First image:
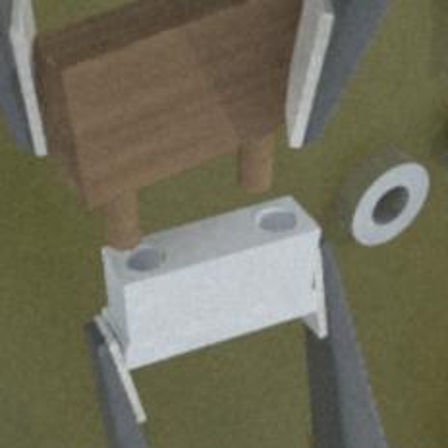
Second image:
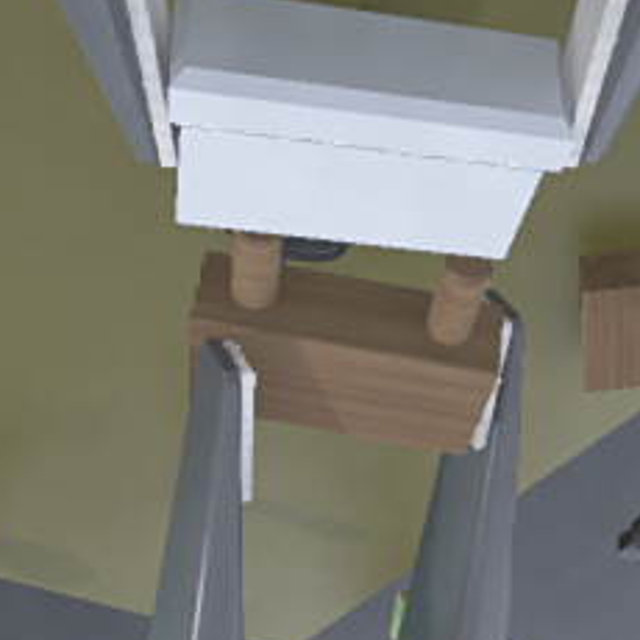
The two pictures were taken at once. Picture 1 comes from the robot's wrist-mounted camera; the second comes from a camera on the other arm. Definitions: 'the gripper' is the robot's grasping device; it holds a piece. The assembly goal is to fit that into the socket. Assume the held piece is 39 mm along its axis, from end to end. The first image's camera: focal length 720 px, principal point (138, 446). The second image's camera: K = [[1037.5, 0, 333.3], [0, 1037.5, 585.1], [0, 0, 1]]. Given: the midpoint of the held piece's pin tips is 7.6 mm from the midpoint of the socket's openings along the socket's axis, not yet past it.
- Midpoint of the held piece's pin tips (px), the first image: (191, 213)
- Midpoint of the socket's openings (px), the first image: (211, 238)
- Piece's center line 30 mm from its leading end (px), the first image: (181, 64)
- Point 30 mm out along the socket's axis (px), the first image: (213, 99)
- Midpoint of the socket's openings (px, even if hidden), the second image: (343, 202)
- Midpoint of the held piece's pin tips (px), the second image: (364, 244)
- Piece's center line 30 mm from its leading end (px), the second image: (339, 367)
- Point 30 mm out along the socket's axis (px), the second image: (310, 337)
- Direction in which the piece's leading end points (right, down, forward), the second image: [0.12, -0.41, -0.90]
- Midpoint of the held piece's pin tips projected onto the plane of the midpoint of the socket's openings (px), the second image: (375, 206)
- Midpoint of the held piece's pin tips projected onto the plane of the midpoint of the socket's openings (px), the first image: (191, 243)
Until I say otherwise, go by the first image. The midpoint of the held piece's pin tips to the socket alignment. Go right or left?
Right
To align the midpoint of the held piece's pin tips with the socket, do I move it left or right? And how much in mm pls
Right, 4 mm
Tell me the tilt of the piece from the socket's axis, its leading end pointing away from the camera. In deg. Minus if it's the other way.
1
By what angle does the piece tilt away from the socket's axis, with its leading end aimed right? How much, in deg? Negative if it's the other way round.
3
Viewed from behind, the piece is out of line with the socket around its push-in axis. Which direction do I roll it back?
Clockwise
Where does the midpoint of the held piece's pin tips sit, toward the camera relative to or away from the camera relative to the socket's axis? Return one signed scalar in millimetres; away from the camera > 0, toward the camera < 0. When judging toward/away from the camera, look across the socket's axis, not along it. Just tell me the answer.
-2
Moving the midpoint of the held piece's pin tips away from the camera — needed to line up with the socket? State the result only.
Yes
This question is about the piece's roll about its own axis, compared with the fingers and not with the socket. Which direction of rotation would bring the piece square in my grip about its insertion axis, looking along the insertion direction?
Clockwise
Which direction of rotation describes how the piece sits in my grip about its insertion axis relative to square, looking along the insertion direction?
Counterclockwise
